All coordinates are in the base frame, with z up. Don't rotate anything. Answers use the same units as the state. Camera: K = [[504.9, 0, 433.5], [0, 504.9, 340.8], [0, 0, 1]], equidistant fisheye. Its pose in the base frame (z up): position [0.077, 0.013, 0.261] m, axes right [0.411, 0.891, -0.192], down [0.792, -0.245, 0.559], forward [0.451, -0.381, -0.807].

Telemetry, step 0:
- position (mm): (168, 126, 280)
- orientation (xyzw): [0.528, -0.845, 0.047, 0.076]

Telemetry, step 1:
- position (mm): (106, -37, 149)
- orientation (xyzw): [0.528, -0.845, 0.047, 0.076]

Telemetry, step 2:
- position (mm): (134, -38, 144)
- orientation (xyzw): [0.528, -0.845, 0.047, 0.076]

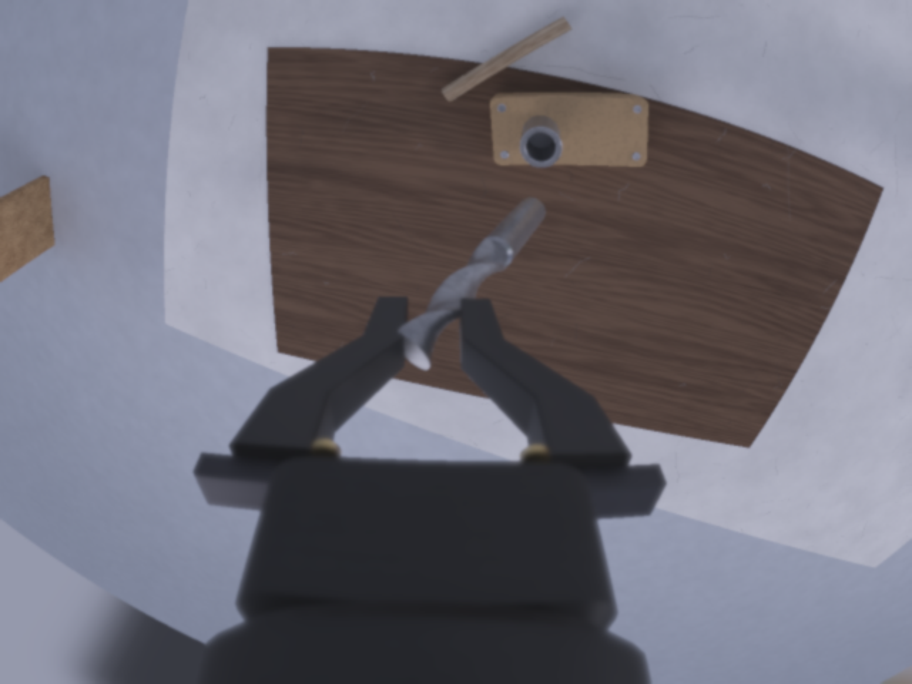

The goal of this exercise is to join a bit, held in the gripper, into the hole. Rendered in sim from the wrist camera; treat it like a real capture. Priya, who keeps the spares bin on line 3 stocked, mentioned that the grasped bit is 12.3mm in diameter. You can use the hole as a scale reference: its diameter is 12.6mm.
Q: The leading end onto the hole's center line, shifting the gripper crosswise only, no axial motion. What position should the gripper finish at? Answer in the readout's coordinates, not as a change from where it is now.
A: (109, -25, 144)
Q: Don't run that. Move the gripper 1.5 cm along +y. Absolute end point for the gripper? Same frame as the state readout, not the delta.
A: (134, -23, 144)
